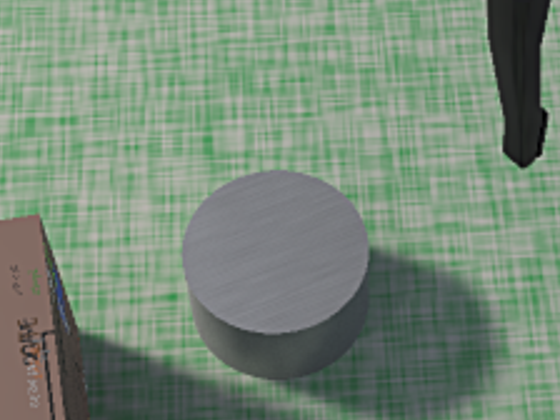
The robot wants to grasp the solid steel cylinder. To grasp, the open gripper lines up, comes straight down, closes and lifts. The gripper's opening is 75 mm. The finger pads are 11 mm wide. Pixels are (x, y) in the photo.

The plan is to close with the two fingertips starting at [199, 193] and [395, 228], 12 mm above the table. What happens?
It slips out as the fingers close.
